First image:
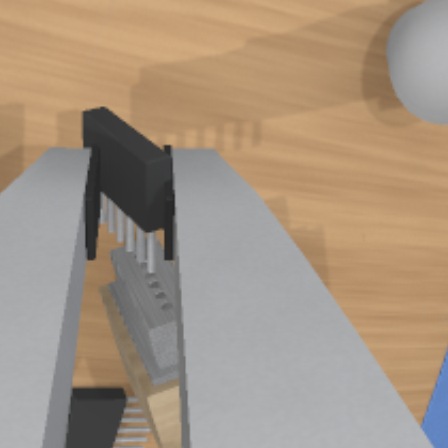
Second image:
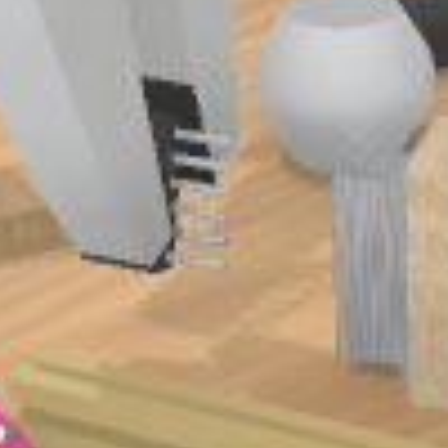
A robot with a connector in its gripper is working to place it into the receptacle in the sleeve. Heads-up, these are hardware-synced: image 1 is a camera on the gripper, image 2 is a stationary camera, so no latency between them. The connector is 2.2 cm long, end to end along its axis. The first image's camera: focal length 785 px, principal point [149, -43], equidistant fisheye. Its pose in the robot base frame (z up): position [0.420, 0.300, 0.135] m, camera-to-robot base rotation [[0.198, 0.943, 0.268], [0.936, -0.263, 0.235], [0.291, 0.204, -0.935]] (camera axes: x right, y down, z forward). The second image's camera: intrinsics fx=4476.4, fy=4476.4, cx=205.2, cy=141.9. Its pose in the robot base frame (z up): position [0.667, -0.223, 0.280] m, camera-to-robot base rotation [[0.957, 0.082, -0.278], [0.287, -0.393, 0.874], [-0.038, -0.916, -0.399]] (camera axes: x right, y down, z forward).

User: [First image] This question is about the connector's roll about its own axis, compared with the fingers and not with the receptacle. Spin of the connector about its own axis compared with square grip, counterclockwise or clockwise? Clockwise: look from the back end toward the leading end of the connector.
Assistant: counterclockwise
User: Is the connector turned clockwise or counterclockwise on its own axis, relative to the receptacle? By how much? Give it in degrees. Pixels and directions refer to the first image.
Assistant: 13° counterclockwise
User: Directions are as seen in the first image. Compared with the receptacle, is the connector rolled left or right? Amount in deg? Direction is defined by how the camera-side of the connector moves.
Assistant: 13° right
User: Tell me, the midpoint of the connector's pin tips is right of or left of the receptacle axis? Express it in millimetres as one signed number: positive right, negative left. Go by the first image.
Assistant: -3
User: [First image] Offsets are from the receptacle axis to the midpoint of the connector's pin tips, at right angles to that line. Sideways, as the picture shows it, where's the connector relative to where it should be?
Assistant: Too far left
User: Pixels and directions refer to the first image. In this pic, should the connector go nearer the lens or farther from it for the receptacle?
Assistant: Farther
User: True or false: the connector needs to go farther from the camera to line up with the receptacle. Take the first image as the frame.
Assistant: True
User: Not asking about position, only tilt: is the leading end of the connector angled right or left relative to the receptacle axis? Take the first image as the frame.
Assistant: left
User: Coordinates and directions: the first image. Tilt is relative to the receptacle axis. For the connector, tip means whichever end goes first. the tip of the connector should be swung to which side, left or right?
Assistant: right
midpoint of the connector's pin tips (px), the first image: [125, 245]
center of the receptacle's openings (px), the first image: [151, 279]
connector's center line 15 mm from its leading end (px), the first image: [124, 168]
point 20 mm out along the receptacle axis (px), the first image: [129, 193]
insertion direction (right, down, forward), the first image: [0.20, 0.94, 0.27]
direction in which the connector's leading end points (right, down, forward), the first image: [0.00, 0.98, 0.21]
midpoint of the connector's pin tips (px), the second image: [228, 205]
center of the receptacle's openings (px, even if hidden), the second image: [342, 252]
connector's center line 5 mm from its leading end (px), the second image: [196, 199]
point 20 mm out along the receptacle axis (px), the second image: [204, 240]
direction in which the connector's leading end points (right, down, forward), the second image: [0.88, 0.16, -0.45]
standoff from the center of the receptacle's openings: 15 mm
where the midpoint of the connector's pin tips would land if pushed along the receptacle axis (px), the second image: [333, 215]
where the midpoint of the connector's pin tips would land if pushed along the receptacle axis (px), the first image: [143, 309]
